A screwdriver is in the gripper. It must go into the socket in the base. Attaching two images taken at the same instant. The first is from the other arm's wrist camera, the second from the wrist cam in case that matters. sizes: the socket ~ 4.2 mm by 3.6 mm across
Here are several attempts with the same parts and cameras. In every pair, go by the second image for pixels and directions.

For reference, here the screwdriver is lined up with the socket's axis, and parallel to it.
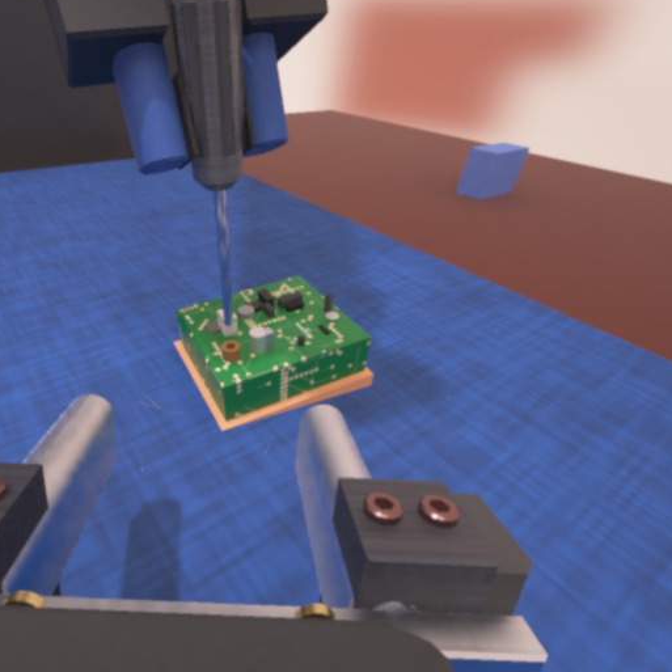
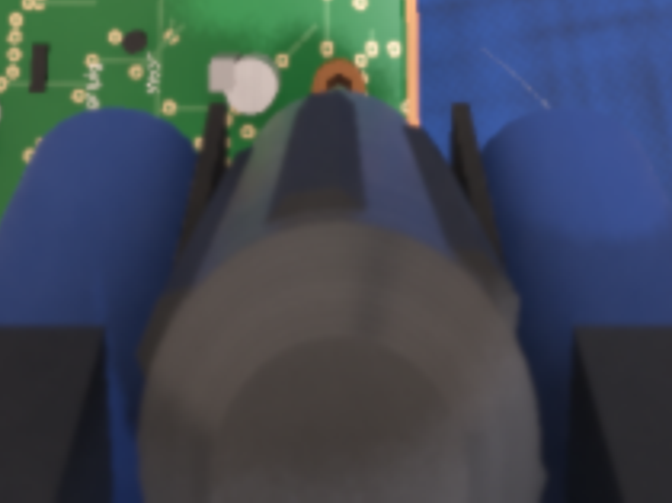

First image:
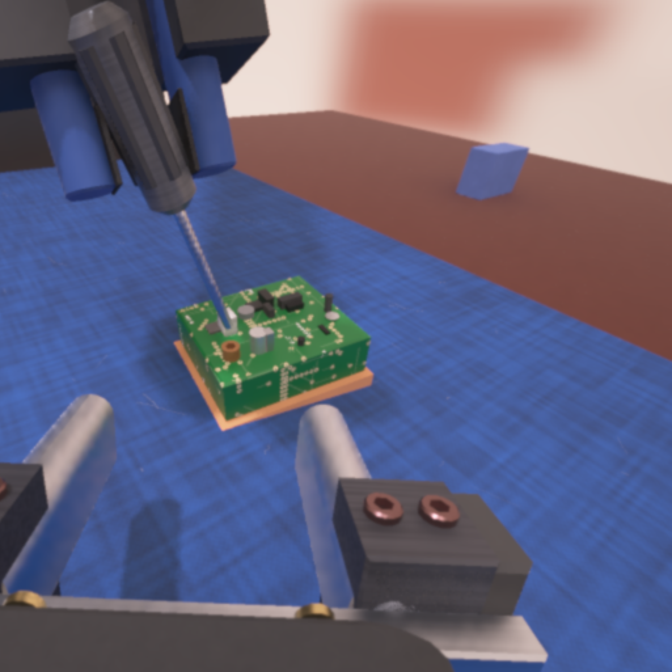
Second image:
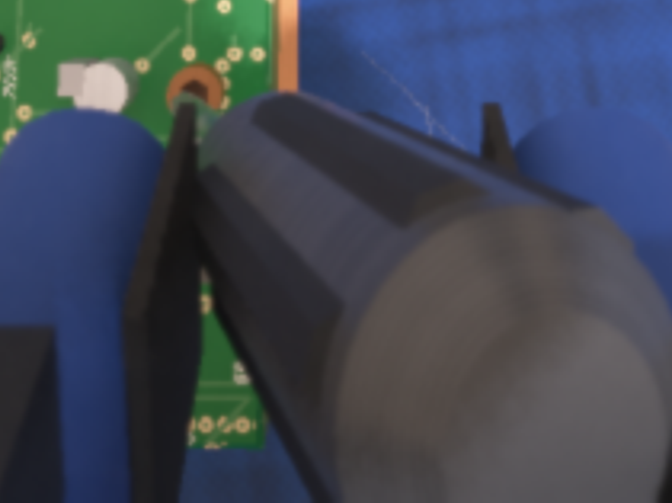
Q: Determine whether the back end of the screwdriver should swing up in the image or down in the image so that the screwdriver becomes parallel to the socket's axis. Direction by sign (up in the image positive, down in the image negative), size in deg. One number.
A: 0
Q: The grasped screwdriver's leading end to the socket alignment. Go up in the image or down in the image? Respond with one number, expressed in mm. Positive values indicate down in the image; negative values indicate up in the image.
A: -0.1
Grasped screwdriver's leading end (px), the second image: (184, 105)

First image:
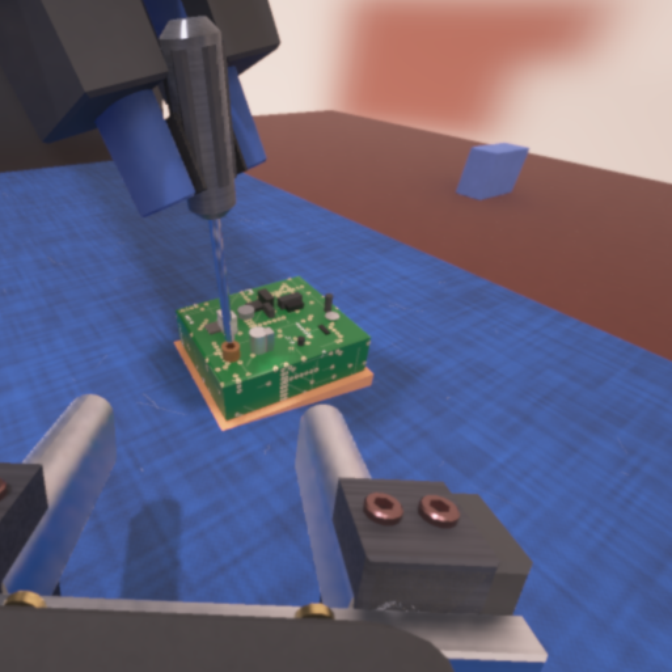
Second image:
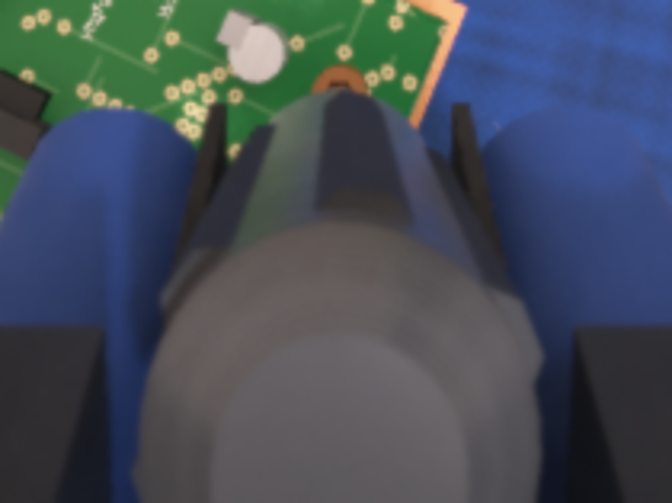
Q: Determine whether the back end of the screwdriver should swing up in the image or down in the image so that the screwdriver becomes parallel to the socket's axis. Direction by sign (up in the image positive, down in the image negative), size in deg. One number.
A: 1
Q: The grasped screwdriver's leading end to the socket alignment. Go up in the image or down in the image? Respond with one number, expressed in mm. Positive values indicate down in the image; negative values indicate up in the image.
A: 0.0
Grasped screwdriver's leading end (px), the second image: (339, 99)

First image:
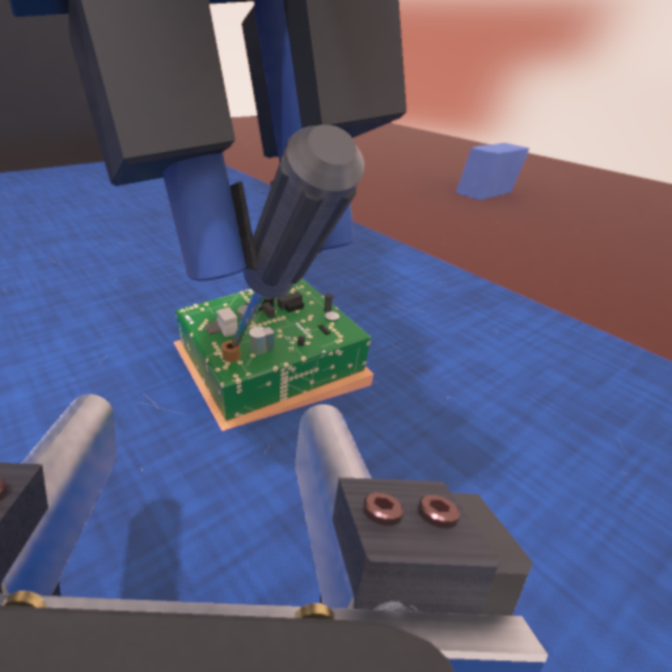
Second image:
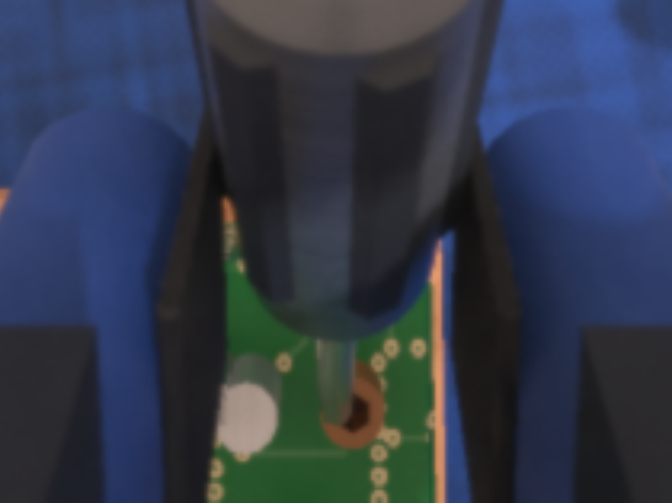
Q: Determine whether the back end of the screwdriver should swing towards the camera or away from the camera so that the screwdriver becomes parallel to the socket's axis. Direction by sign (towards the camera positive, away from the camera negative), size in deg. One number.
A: -33
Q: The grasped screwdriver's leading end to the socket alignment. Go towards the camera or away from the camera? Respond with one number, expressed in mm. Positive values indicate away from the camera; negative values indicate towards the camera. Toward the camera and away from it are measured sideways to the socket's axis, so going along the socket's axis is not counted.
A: 0.9
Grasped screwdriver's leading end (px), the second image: (336, 409)

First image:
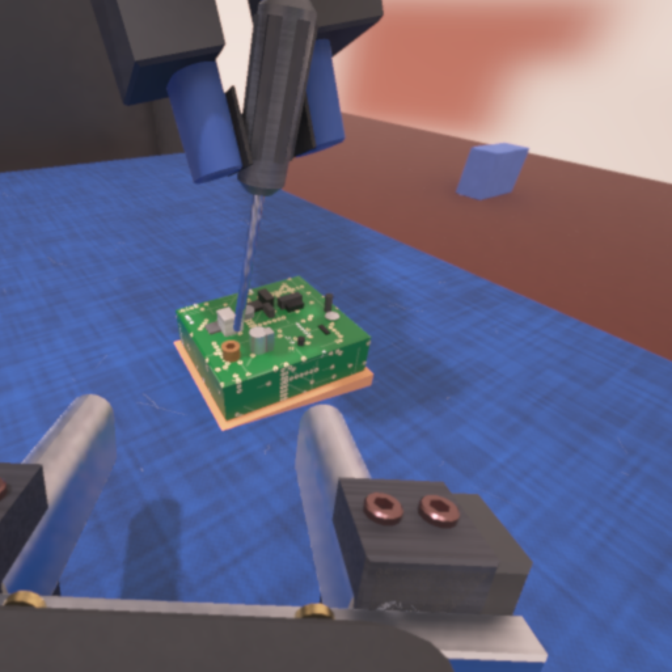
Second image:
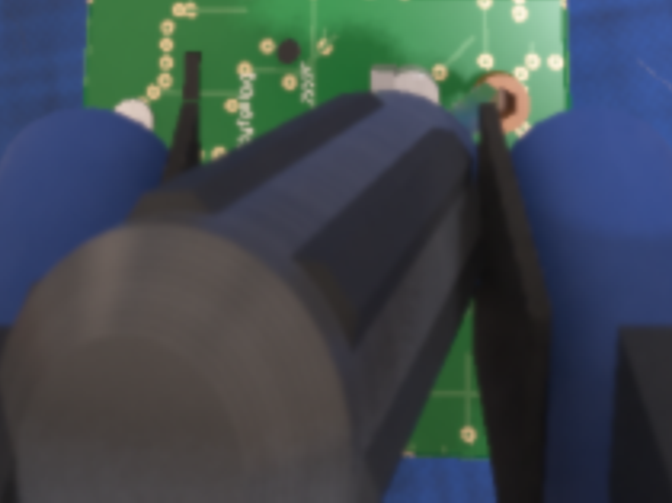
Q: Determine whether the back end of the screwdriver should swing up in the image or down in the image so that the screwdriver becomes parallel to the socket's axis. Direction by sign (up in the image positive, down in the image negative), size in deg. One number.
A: 0
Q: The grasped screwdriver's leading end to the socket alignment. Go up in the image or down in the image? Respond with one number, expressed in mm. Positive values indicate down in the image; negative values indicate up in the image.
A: 1.8
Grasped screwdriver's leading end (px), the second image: (486, 96)

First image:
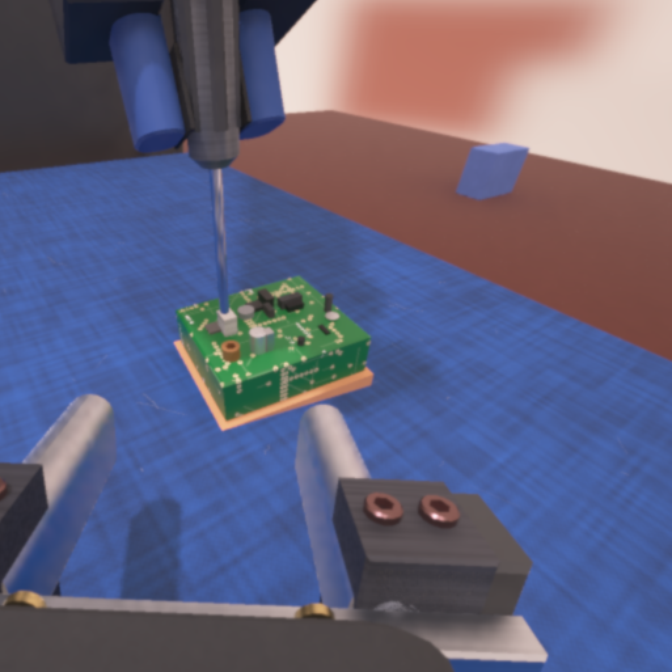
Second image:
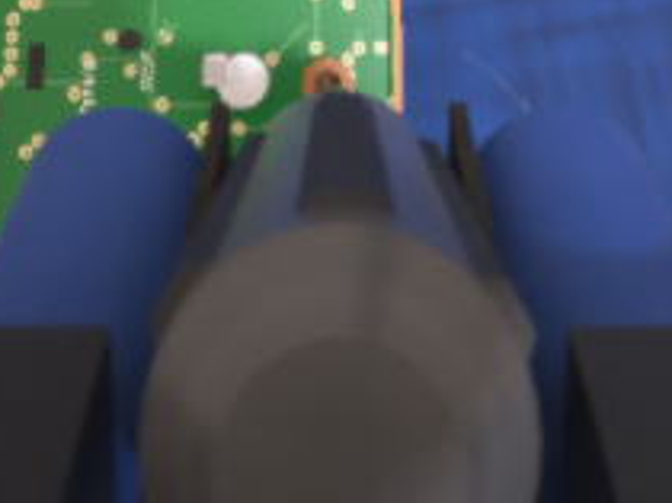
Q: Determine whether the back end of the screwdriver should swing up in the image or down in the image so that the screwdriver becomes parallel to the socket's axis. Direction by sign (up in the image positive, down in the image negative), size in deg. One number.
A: 2
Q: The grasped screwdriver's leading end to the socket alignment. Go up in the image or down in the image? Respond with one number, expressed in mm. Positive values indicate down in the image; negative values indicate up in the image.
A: -0.5
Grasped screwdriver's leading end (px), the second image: (339, 99)
